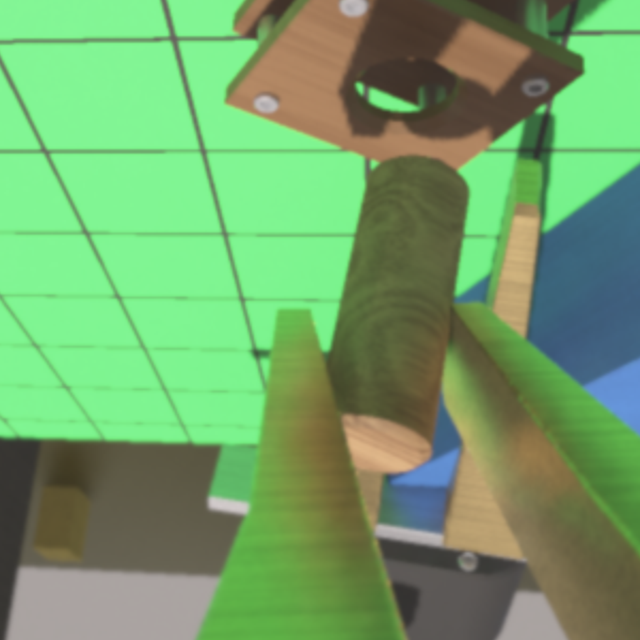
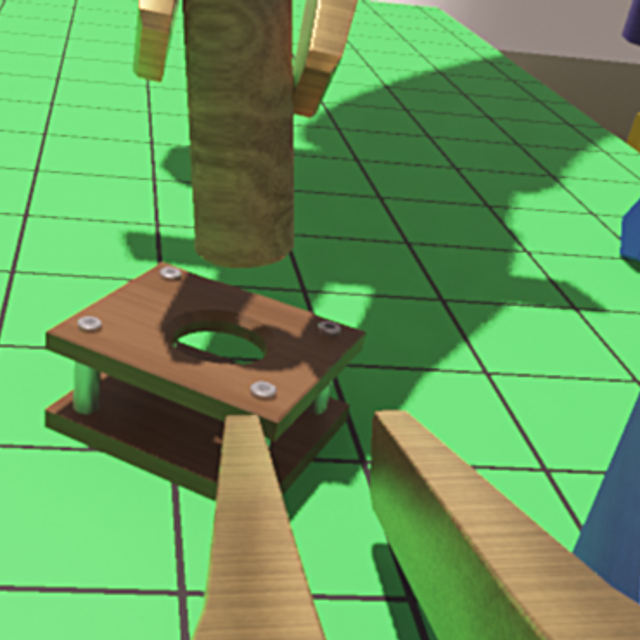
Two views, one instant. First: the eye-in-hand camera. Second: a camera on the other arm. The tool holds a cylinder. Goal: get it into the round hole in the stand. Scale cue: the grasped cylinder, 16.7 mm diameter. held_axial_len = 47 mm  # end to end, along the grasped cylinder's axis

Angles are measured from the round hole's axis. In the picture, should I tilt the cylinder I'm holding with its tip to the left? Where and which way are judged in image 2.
Yes
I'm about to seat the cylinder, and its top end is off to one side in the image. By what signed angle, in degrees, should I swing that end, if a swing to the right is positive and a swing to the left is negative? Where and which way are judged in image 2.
9.0°
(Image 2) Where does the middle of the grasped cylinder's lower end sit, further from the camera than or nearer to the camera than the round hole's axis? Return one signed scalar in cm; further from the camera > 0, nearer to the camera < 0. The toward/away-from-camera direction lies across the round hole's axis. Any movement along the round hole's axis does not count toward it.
-0.05
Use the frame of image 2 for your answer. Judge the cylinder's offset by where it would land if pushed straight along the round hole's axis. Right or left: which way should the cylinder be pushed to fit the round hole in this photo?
It should be pushed to the left.
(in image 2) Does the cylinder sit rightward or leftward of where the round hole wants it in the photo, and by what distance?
Rightward, 2.1 mm
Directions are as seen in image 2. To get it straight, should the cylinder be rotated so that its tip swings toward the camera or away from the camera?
Away from the camera
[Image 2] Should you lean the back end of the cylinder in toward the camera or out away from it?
toward
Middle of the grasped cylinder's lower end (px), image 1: (418, 184)
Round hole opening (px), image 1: (406, 98)
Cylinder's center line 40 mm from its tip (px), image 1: (377, 407)
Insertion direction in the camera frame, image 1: [0.07, -0.89, 0.44]
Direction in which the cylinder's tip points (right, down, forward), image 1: [0.22, -0.84, 0.49]
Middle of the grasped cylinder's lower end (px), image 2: (244, 253)
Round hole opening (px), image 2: (221, 335)
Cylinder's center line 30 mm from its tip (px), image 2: (239, 66)
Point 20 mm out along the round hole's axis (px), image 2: (234, 231)
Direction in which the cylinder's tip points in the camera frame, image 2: [0.05, 0.87, 0.49]
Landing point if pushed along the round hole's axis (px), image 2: (232, 338)
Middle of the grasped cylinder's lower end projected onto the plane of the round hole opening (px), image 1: (418, 101)
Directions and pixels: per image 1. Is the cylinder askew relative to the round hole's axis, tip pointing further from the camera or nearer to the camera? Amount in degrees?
Further, 5.0°
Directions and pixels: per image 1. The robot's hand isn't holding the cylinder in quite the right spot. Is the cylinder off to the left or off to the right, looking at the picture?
It's off to the right.
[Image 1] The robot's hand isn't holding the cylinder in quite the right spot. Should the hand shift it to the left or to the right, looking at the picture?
It should shift it to the left.
